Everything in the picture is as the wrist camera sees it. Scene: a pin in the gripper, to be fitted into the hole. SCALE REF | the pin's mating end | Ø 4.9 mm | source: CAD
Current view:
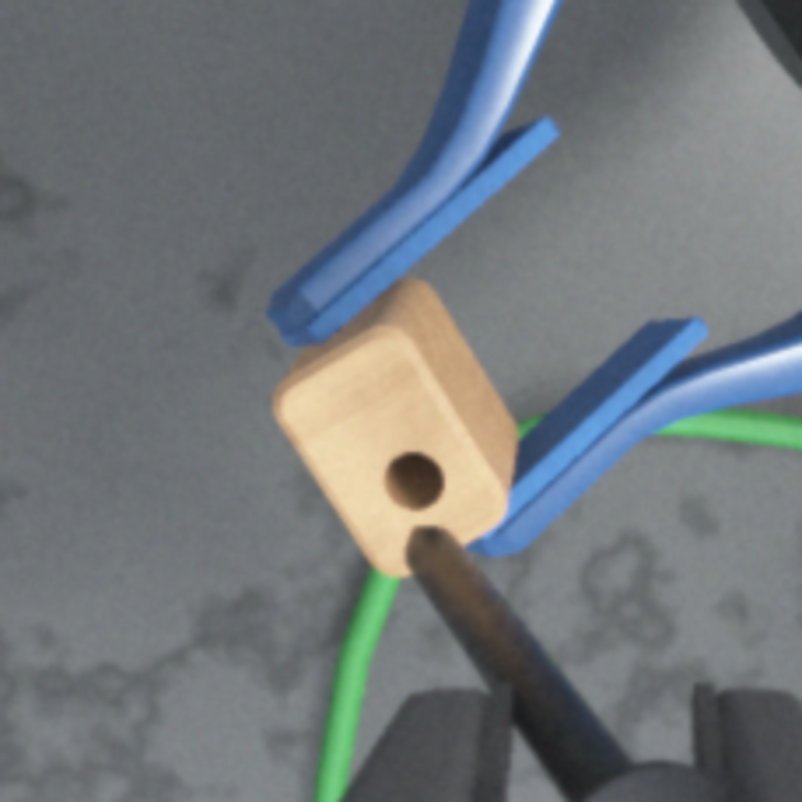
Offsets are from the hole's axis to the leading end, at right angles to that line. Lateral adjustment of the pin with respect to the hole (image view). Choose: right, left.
Left
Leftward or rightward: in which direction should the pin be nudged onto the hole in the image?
Leftward
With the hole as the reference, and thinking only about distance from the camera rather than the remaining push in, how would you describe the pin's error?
Further from the camera than the target
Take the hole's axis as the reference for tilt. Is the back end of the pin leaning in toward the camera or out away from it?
toward
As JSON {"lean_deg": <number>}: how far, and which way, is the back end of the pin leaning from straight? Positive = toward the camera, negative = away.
{"lean_deg": 6}
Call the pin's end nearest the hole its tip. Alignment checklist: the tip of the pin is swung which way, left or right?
left
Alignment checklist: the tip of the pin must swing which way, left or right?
right
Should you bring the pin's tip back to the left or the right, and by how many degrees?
The right, 16°
